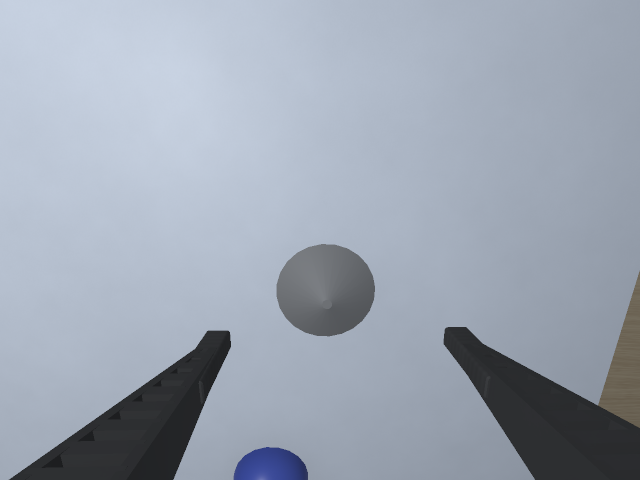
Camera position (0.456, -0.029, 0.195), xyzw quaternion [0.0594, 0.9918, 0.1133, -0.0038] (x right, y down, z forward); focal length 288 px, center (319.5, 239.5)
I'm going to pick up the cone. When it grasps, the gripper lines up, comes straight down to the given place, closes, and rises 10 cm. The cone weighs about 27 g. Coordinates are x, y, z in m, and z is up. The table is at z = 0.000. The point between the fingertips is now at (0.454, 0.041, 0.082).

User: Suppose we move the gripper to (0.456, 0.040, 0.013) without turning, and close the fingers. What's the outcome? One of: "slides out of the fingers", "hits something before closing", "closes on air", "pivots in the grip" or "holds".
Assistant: slides out of the fingers
